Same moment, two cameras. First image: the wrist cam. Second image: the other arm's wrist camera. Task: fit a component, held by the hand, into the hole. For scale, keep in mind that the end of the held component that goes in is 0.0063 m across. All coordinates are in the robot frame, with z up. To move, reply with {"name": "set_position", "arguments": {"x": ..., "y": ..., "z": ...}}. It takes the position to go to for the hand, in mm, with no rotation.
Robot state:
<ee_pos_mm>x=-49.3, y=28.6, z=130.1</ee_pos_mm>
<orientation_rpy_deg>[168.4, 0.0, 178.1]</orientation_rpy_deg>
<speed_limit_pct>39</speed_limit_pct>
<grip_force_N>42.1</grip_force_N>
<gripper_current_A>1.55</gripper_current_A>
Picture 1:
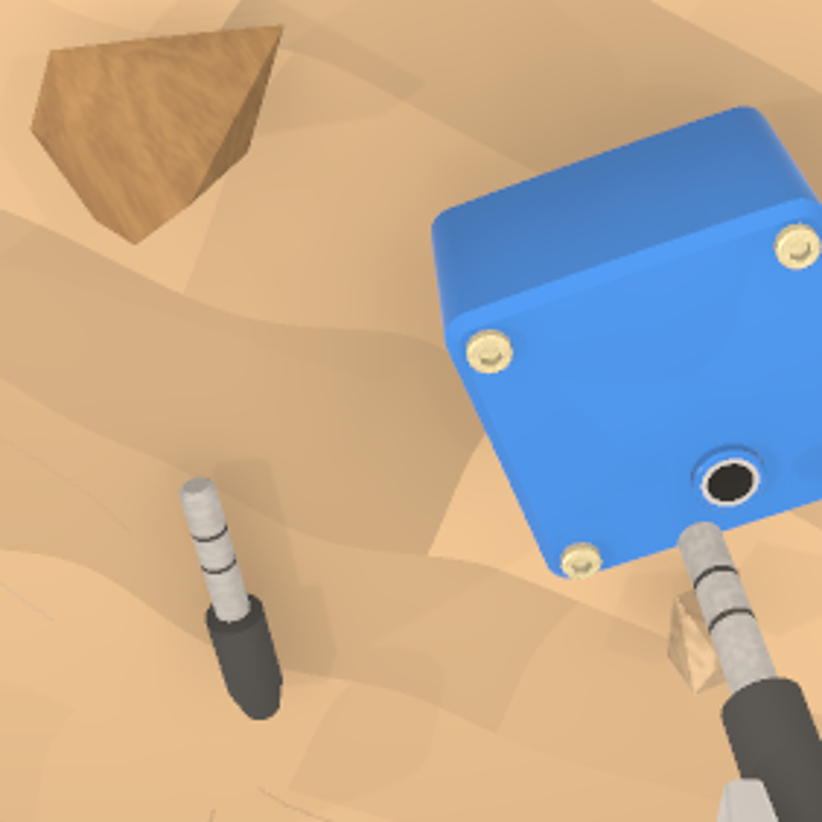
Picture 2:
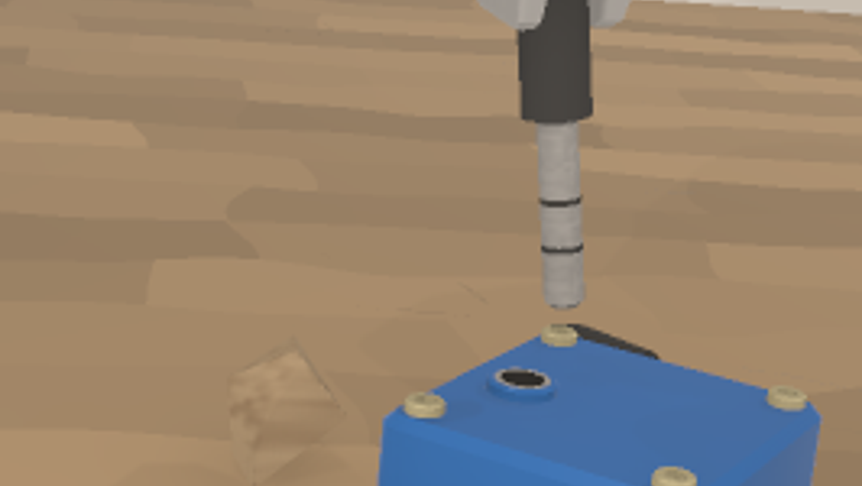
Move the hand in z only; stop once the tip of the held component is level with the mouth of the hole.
{"name": "set_position", "arguments": {"x": -49.3, "y": 28.6, "z": 119.1}}
